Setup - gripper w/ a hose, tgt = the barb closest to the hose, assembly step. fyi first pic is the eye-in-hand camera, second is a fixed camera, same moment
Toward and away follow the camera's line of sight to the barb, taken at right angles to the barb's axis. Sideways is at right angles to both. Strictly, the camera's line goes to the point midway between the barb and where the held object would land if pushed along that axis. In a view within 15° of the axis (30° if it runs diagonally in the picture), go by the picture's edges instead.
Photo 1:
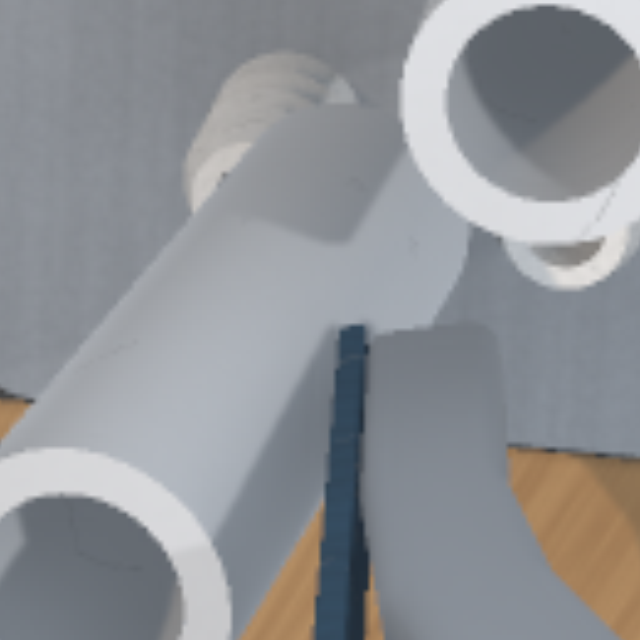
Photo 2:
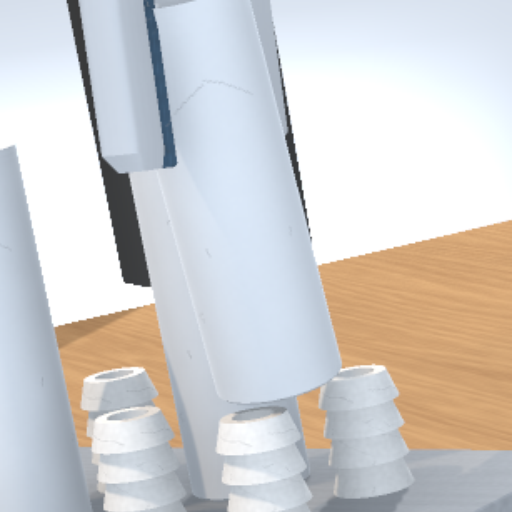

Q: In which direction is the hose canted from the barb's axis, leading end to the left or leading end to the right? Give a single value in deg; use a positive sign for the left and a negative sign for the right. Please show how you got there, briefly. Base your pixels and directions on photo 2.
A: Leading end at [280, 380]
30 mm back along its center line: [215, 133]
If it were straight, that would be at [232, 124]
The difference has a component of 18.6 px to the left
At about 8.96 px/mm, that's 18.6 / 8.96 = 2.1 mm
Its tail end leans asin(2.1 / 30) = 4° that way, so its leading end points to the right
Answer: -4

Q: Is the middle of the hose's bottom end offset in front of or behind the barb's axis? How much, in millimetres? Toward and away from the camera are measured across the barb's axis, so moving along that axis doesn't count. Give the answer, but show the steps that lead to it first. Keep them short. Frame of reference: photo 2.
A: Photo 2: leading end at [280, 380], barb at [253, 415]
Photo 1: leading end at [351, 216], barb at [253, 201]
Let g be the gap along the axis, d the offset away from photo 2's camera, and s the offset to the right in photo 2
s ≈ 3.8 mm
In photo 2 it looks 3.4 mm out along the axis: 0.98 g + 0.2 d = 3.4
In photo 1 it looks -1.6 mm out along the axis: 0.39 g - 0.81 d + 0.45 s = -1.6
Solving: g = 2.4 mm, d = 5.2 mm
Answer: 5.2 mm behind

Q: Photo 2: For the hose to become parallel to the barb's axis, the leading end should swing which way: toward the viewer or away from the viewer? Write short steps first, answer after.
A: If it were straight, the hose would be seen about 79° from end-on
It's seen about 71° from end-on
Its tail end leans 79 - 71 = 8° toward the viewer, so its leading end points away from the viewer
Answer: toward
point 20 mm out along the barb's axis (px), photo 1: [195, 332]
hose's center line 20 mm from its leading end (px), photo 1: [251, 356]
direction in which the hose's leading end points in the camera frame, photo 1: [0.24, -0.23, 0.94]
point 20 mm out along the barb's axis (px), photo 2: [220, 244]
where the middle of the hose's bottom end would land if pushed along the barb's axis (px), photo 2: [284, 400]
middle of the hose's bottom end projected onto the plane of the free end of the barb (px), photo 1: [356, 202]
